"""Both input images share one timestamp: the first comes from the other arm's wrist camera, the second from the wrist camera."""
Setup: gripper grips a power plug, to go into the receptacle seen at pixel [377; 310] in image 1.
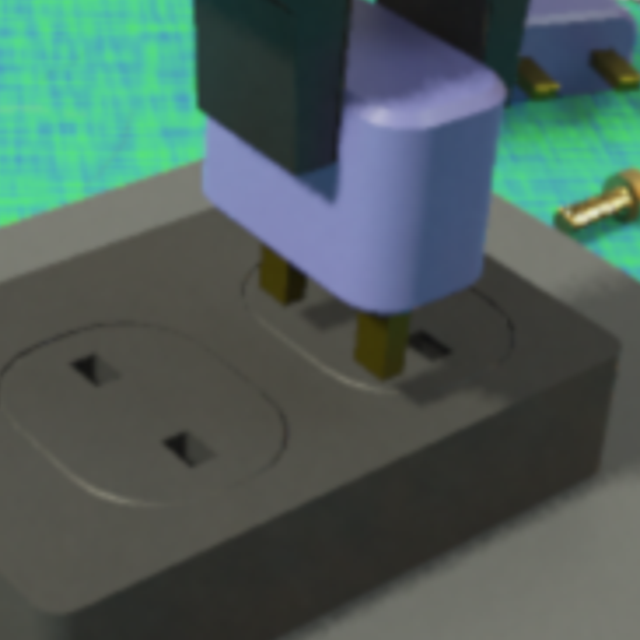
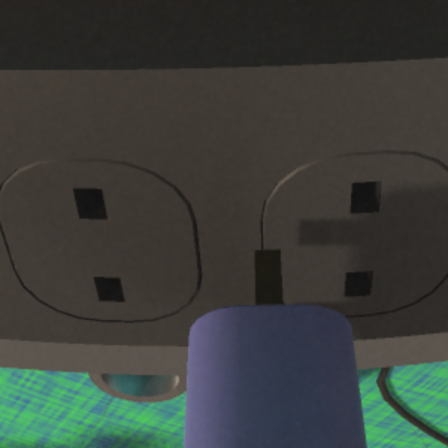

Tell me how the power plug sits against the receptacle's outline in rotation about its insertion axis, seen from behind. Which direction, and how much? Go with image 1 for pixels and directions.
Clockwise, 2 degrees
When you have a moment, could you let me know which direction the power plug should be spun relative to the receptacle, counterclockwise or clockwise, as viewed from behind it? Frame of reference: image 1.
Counterclockwise
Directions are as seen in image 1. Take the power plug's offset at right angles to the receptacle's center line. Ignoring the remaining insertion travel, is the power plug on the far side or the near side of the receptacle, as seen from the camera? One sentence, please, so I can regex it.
It is on the near side.
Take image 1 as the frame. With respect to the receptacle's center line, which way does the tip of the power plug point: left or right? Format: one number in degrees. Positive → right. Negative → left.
0
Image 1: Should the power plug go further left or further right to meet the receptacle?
right
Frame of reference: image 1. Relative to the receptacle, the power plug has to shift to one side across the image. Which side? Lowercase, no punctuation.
right
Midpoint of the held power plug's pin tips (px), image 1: (328, 331)
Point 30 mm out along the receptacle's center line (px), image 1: (396, 135)
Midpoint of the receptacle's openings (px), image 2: (362, 243)
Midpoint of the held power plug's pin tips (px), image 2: (266, 302)
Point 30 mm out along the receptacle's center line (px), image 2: (385, 390)
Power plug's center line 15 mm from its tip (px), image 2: (268, 374)
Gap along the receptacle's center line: 6.3 mm
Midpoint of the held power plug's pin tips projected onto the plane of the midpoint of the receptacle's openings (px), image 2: (265, 274)
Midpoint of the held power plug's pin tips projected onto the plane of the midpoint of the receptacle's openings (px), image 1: (325, 368)
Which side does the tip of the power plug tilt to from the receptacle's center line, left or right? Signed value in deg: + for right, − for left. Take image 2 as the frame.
0
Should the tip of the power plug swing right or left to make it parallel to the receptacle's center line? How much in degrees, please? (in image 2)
0°
